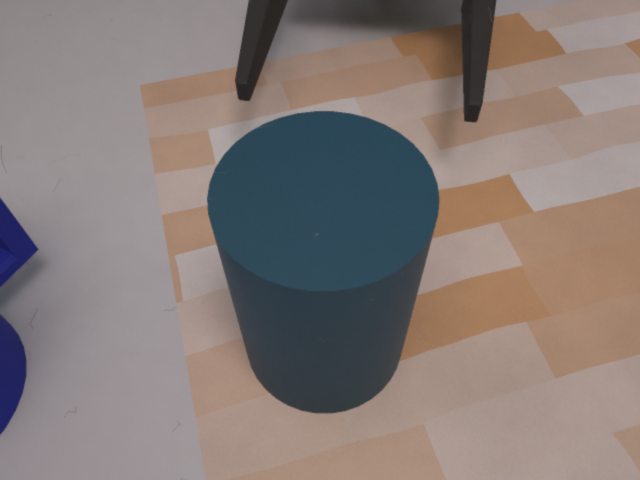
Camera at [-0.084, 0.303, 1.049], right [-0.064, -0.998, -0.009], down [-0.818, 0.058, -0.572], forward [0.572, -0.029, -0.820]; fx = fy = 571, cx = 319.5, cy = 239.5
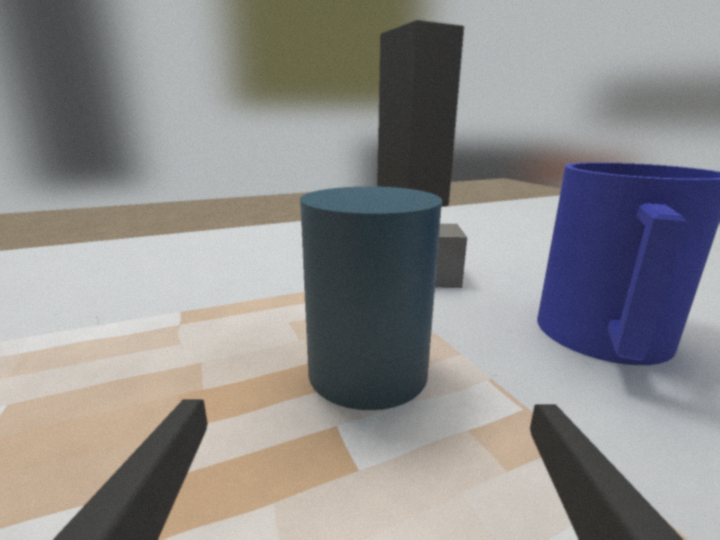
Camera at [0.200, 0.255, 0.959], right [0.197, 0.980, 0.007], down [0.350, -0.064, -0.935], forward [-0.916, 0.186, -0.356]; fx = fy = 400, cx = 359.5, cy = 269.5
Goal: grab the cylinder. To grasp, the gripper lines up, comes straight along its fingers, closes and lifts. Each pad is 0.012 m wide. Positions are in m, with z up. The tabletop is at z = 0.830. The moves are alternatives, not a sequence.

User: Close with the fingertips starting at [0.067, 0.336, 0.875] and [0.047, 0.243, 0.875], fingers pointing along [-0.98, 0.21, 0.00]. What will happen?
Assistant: The fingers miss it, and close on air.

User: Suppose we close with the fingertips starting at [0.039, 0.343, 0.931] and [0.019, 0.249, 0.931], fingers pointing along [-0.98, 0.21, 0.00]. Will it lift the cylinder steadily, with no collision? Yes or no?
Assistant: No

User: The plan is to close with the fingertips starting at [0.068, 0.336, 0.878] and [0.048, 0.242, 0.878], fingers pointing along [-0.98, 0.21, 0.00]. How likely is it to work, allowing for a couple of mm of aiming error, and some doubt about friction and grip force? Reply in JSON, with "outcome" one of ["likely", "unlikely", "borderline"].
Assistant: {"outcome": "unlikely"}

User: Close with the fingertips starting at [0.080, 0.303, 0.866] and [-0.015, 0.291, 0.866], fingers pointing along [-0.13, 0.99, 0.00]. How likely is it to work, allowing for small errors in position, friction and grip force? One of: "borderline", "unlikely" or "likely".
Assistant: likely

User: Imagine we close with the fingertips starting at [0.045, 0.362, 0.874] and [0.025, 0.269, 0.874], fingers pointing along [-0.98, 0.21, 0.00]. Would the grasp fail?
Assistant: Yes
